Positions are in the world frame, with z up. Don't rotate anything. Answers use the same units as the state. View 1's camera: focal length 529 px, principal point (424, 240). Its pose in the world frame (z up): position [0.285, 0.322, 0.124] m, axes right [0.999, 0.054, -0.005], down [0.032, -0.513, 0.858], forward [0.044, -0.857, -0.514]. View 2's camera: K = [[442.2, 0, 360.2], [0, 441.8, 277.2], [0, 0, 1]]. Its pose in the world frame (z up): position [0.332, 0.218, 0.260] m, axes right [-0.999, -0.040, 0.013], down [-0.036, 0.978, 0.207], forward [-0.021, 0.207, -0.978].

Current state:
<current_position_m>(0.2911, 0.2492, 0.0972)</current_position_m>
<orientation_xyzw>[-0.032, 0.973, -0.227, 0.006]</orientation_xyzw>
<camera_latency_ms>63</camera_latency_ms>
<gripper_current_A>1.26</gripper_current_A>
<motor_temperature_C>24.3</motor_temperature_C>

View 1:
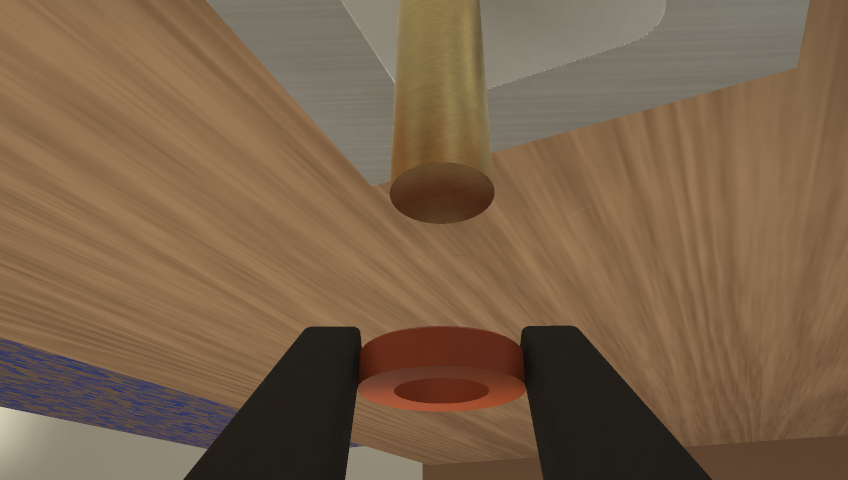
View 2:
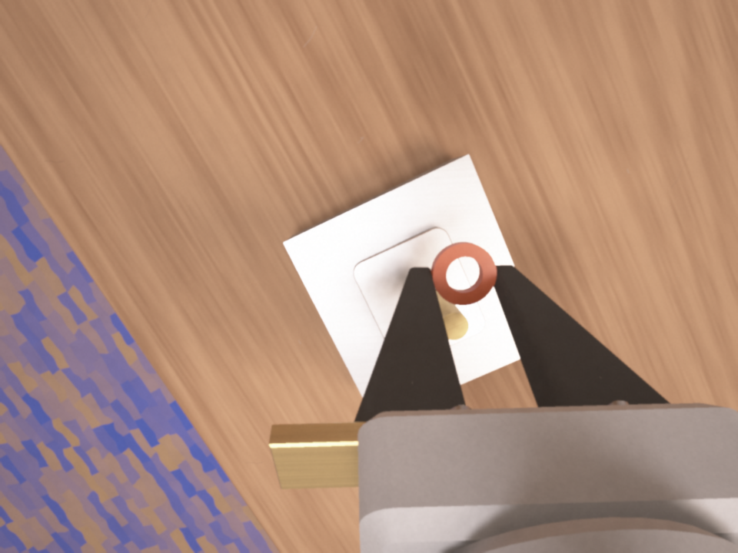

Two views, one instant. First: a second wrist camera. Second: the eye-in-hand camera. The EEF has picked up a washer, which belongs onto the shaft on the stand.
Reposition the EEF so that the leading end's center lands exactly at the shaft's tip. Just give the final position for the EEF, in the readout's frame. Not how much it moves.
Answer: (0.2893, 0.2738, 0.0869)
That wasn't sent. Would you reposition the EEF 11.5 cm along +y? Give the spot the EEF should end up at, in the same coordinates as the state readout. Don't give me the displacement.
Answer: (0.2911, 0.3642, 0.0972)
